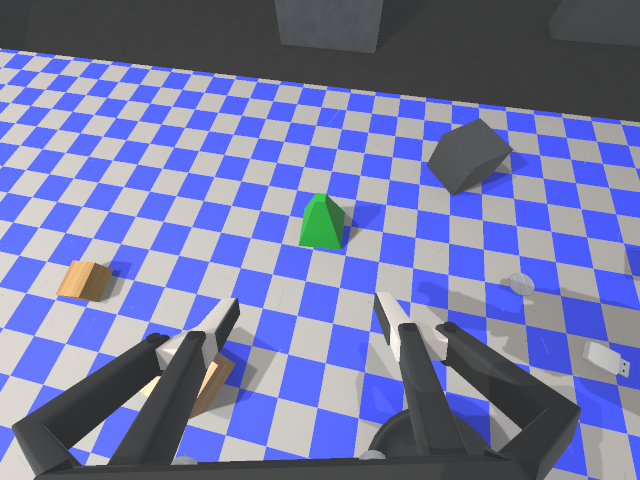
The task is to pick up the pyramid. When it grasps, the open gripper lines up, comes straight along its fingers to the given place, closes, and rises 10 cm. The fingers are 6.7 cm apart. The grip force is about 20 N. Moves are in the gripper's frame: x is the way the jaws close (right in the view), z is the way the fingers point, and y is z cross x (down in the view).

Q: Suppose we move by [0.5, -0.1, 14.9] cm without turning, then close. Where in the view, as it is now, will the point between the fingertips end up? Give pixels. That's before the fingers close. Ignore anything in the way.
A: [318, 228]

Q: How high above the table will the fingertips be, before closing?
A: 3.3 cm

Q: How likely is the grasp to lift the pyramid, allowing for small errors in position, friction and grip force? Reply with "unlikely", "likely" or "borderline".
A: unlikely
